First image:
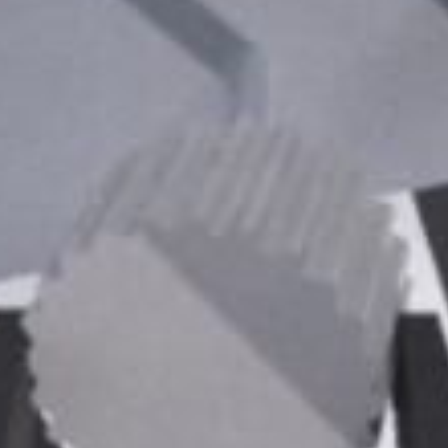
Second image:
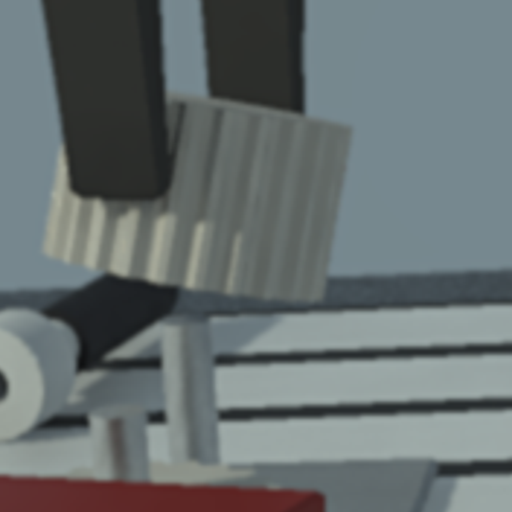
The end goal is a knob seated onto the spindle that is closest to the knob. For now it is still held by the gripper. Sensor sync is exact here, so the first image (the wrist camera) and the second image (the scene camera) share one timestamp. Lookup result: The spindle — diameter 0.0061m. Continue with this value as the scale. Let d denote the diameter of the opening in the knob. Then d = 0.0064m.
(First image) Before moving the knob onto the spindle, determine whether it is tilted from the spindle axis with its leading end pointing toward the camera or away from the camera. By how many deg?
10° away
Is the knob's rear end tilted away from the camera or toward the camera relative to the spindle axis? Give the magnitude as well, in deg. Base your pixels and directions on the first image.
10° toward
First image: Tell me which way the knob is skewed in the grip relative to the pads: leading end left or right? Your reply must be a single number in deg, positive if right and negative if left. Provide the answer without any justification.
12
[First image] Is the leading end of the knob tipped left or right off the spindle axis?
Right
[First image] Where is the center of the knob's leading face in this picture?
(246, 265)
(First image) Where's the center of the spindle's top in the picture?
(247, 232)
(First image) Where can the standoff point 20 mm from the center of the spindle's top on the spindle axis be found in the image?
(247, 367)
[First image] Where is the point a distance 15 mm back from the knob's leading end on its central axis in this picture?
(213, 347)
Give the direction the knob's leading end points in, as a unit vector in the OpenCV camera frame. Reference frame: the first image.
[0.23, -0.46, 0.86]
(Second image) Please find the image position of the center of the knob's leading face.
(183, 275)
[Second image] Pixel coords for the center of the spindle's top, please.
(185, 319)
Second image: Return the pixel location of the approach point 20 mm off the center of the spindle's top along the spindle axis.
(174, 155)
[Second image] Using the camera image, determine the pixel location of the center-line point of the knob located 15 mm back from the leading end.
(205, 151)
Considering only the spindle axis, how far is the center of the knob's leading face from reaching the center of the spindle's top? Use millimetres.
5.5 mm
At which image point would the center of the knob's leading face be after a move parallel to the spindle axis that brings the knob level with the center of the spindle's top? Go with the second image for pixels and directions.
(186, 319)
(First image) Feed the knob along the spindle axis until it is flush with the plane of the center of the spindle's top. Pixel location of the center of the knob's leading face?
(246, 231)
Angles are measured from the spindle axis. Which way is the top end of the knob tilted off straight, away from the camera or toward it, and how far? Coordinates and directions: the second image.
Away from the camera, 7 degrees
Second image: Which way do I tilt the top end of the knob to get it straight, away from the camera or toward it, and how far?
Toward the camera, 7 degrees
